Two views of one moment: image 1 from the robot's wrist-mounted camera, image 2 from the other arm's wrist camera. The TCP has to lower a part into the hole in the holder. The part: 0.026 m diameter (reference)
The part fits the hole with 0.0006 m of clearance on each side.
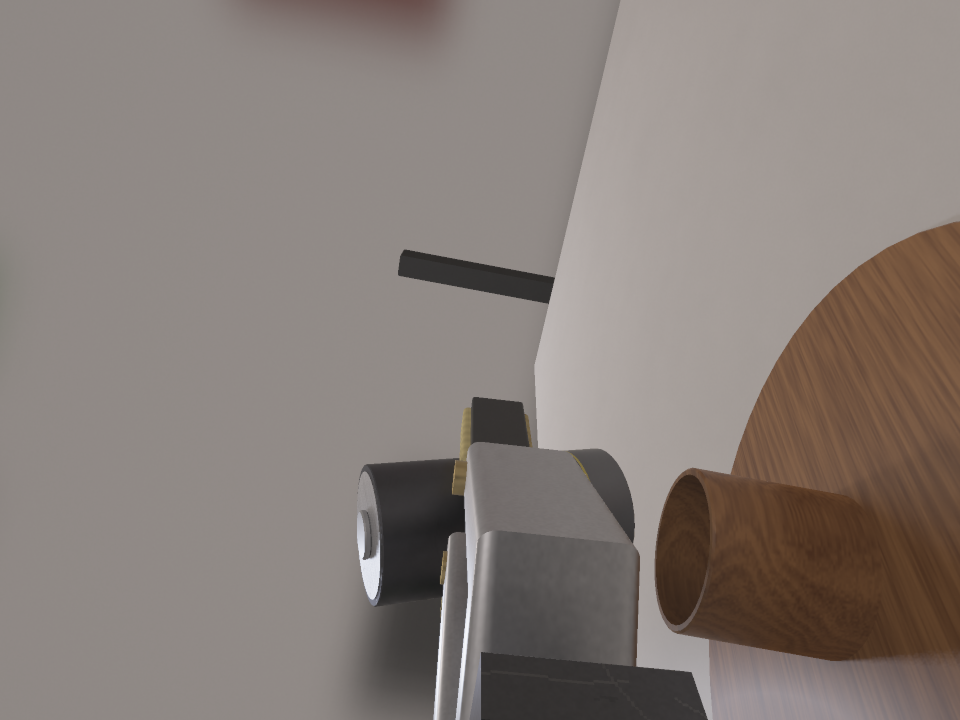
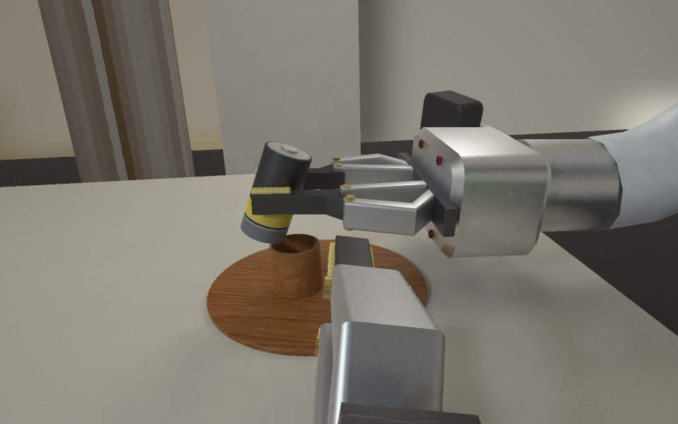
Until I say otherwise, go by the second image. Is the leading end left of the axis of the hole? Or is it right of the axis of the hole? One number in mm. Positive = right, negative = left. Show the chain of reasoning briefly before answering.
Leading end at [262, 232], hole at [294, 243]
Gap along the axis ≈ 11.1 mm
Pushed straight in, it lands at [264, 250]
Its miss has a component of 30.6 px left
Scale that way ≈ 1.73 px/mm
Offset = 30.6 / 1.73 = 17.7 mm
So: -17.7
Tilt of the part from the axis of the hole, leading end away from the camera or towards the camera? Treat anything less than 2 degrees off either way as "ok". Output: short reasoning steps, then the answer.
If it were straight, the part would be seen about 68° from end-on
It's seen about 65° from end-on
Its tail end leans 68 - 65 = 3° towards the camera, so its leading end points away from the camera
So: Away
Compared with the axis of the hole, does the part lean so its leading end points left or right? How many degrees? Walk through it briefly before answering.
Leading end at [262, 232]
50 mm back along its center line: [289, 150]
If it were straight, that would be at [254, 144]
The difference has a component of 34.2 px right
At about 1.91 px/mm, that's 34.2 / 1.91 = 17.9 mm
Its tail end leans asin(17.9 / 50) = 21° that way, so its leading end points left
So: 21 degrees left
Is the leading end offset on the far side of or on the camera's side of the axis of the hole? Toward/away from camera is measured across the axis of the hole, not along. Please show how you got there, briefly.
The second image: leading end at [262, 232], hole at [294, 243]
The first image: leading end at [602, 509], hole at [680, 547]
Let g be the gap along the axis, d the offset away from the second image's camera, and s the offset to the right in the second image
s ≈ -17.7 mm
In the second image it looks 7.7 mm out along the axis: 0.91 g + 0.41 d + 0.01 s = 7.7
In the first image it looks -4.8 mm across the axis (down is positive): -0.84 d + 0.54 s = -4.8
Solving: g = 11.2 mm, d = -5.7 mm
So: Camera's side
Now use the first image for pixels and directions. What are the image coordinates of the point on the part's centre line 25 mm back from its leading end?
[492, 521]
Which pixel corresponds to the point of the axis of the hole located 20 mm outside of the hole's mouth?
[574, 528]
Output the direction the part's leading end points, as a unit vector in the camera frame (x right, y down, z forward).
[0.94, -0.02, 0.33]
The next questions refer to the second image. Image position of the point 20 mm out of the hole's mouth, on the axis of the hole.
[292, 211]
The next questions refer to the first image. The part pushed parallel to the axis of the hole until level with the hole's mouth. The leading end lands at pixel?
[653, 519]
